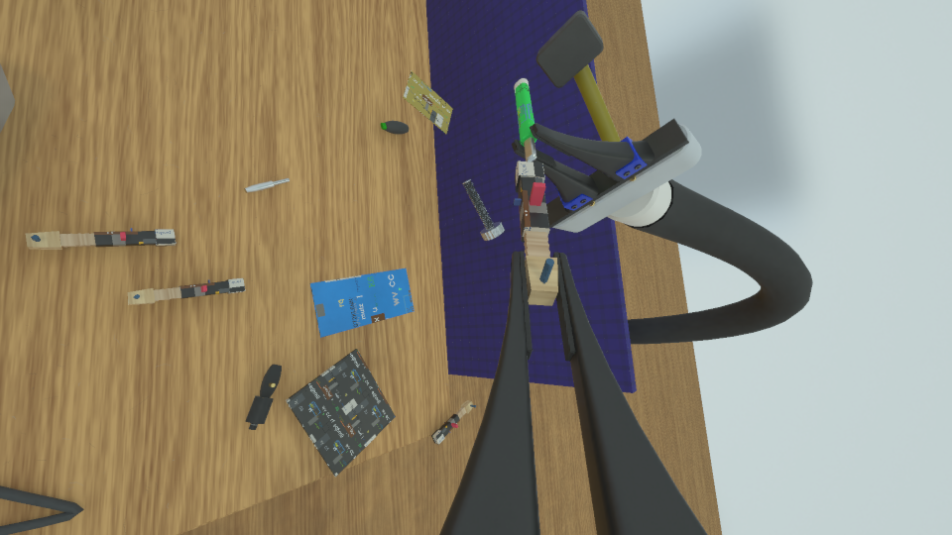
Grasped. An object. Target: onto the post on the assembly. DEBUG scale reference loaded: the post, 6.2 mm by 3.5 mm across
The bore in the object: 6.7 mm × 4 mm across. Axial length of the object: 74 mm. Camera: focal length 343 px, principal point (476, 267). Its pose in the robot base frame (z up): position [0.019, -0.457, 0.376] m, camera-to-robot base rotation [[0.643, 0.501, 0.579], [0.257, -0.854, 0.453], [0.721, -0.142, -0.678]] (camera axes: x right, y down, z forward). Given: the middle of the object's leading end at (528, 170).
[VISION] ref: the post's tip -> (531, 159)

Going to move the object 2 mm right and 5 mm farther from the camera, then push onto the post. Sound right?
No. Roll the object 46° counterclockwise, as seen from its rear end. Then make that move, and guide it straight on.

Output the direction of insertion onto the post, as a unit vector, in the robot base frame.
[0.00, 0.95, -0.30]

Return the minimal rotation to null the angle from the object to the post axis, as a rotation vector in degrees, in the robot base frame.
[0, 0, 0]

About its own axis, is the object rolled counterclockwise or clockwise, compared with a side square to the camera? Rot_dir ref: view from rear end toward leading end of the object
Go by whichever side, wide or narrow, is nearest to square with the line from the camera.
Clockwise

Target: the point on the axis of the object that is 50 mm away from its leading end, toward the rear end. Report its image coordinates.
(536, 247)

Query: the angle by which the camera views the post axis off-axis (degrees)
34°

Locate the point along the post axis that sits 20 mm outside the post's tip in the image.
(534, 183)

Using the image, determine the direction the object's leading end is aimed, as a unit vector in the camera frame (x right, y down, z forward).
[0.03, -0.77, 0.64]

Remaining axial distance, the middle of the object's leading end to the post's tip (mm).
15 mm

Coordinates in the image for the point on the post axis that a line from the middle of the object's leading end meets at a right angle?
(533, 177)

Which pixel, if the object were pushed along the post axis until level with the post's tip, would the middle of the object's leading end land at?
(526, 152)
